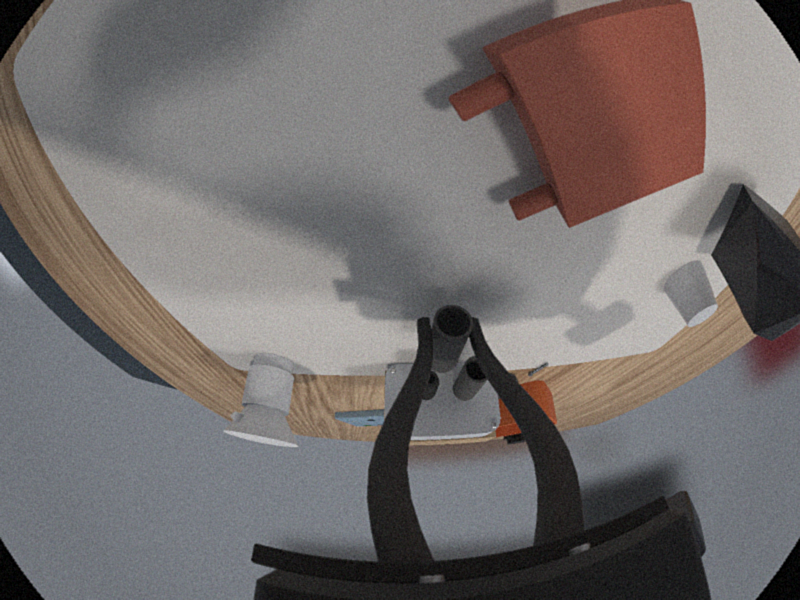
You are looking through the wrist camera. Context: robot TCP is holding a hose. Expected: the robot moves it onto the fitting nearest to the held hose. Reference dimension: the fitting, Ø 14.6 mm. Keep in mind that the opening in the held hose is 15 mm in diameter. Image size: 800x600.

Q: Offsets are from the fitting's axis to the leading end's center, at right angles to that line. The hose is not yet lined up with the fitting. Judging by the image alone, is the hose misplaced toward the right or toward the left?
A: Toward the right

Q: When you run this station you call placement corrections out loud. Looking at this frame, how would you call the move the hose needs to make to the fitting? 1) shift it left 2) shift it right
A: 1

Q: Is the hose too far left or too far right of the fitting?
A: right

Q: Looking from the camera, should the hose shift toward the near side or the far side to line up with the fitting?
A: Near side

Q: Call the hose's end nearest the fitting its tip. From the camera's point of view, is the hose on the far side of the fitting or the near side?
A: The far side

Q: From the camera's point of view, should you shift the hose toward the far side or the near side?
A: The near side
